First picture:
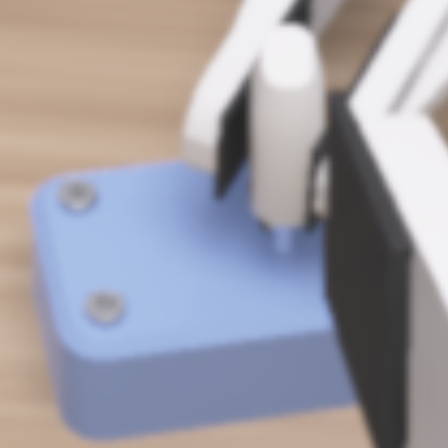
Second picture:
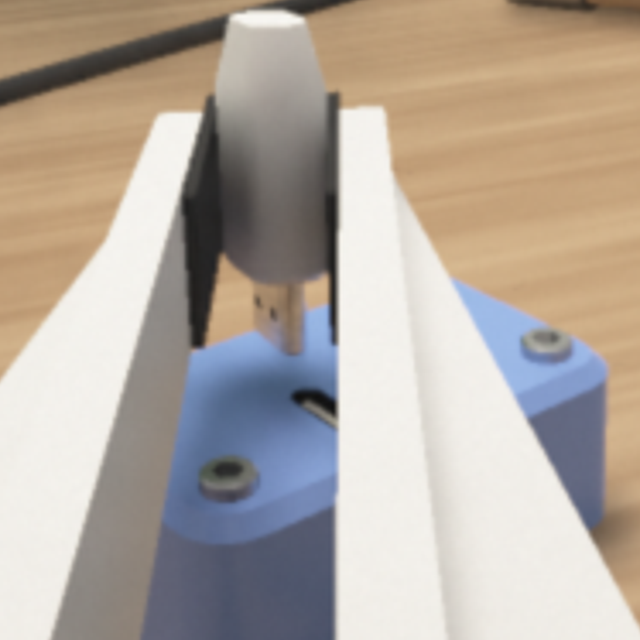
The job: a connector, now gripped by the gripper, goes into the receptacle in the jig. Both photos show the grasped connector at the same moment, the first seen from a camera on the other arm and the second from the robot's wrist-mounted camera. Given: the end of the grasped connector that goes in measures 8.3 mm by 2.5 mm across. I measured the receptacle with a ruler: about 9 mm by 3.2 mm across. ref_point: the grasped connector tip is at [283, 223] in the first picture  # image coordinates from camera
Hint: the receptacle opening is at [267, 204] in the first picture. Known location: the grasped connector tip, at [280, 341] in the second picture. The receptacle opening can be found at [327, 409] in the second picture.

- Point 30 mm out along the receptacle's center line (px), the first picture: [282, 14]
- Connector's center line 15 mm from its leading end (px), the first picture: [285, 140]
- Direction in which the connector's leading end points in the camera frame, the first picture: [0.07, 0.65, 0.76]
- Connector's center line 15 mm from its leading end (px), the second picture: [273, 177]
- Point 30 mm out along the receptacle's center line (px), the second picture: [316, 78]
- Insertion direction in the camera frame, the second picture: [0.03, 0.95, 0.30]
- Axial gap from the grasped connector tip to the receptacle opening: 4 mm
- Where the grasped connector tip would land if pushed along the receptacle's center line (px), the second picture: [282, 381]
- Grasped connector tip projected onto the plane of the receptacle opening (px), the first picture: [281, 246]

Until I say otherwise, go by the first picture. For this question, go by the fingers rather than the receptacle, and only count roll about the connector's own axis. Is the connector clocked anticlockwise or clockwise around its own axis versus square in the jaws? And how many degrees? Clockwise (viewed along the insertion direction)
24° anticlockwise

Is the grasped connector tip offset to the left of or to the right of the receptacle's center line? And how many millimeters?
2 mm right

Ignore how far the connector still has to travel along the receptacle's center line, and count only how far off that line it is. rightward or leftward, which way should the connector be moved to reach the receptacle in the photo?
leftward

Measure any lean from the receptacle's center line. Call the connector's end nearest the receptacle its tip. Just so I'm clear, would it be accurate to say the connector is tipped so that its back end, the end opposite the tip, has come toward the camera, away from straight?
Yes

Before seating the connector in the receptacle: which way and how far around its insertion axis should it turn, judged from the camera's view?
counterclockwise 13°

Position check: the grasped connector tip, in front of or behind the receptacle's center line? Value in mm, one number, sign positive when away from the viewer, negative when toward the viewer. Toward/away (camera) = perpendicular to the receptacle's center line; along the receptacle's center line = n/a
-6

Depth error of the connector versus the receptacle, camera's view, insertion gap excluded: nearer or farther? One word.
nearer
